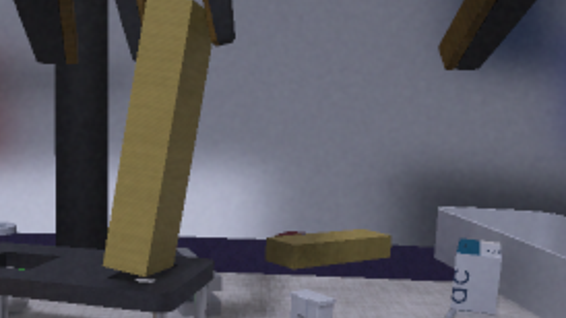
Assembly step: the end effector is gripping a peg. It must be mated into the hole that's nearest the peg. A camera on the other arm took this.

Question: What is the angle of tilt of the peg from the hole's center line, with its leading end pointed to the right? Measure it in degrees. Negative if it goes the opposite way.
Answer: -9
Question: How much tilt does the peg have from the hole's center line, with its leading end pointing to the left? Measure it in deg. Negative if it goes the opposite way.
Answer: 9
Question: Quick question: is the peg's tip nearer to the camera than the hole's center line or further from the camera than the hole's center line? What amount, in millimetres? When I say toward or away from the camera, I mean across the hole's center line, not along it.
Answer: Unclear from this view: probably between 9.0 mm nearer and 6.0 mm further. A closer look or another angle would help.
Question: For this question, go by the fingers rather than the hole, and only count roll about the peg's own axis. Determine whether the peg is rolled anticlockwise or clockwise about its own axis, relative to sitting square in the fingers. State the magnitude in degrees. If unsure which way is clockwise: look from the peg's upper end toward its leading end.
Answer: 1° clockwise
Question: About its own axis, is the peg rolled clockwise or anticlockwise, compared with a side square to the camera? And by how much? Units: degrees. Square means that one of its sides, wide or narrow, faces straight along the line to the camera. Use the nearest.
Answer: 20° clockwise
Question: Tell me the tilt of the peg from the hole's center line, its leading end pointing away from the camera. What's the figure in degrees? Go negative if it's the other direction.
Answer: -1
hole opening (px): (144, 271)
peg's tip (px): (139, 266)
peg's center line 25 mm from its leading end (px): (150, 200)
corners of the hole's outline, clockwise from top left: (106, 278), (138, 261), (179, 264), (151, 282)
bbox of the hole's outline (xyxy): [106, 261, 179, 282]
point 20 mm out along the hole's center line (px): (144, 219)
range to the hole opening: 27.1 cm
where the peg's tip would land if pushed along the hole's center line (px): (139, 274)
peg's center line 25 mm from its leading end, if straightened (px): (139, 199)
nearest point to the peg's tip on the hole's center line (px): (144, 262)
